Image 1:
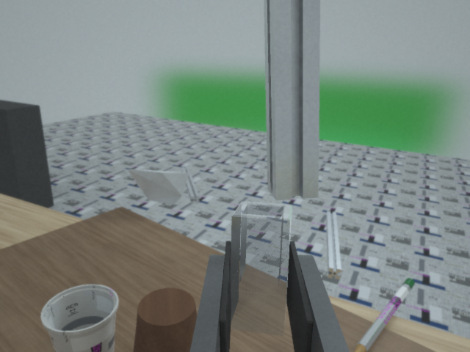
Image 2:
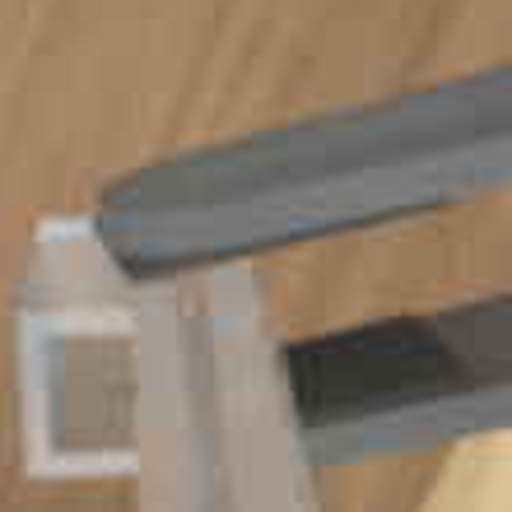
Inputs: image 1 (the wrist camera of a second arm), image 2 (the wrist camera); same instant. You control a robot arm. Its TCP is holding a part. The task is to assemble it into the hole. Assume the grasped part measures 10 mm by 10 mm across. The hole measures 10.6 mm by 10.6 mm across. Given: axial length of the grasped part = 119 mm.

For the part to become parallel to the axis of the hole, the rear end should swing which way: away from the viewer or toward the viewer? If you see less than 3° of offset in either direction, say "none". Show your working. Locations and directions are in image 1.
If it were straight, the part would be seen about 77° from end-on
It's seen about 75° from end-on
Its rear end leans 77 - 75 = 2° toward the viewer, so its leading end points away from the viewer
Answer: none
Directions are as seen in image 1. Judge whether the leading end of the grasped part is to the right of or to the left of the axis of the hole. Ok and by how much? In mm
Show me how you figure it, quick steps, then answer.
Leading end at x=291, y=193, hole at x=263, y=209
Gap along the axis ≈ 7.0 mm
Pushed straight in, it lands at x=290, y=220
Its miss has a component of 27.0 px to the right
Scale that way ≈ 3.85 px/mm
Offset = 27.0 / 3.85 = 7.0 mm
Answer: Right, 7.0 mm
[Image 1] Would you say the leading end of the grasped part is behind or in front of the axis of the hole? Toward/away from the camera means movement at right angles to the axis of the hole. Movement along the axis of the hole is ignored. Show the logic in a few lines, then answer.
Image 1: leading end at x=291, y=193, hole at x=263, y=209
Image 2: leading end at x=208, y=331, hole at x=109, y=395
Let g be the gap along the axis, d the offset away from image 1's camera, and s the offset to the right in image 1
s ≈ 7.0 mm
In image 1 it looks 4.2 mm out along the axis: 0.96 g + 0.27 d - 0.01 s = 4.2
In image 2 it looks 7.5 mm across the axis (right is positive): -0.98 d - 0.21 s = 7.5
Solving: g = 7.0 mm, d = -9.2 mm
Answer: In front
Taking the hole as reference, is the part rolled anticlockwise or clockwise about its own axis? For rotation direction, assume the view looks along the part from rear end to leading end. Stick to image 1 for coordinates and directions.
Anticlockwise
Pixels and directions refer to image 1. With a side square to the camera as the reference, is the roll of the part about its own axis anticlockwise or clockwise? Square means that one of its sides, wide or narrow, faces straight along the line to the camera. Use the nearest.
Anticlockwise
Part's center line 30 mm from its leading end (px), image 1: x=291, y=66
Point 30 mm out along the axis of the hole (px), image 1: x=268, y=98
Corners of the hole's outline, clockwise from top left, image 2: x=44, y=338, x=168, y=334, x=172, y=451, x=50, y=455
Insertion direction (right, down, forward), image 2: [0.02, -0.35, 0.94]
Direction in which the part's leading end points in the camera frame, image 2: [-0.02, -0.40, 0.92]
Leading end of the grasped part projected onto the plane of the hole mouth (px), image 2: x=208, y=307
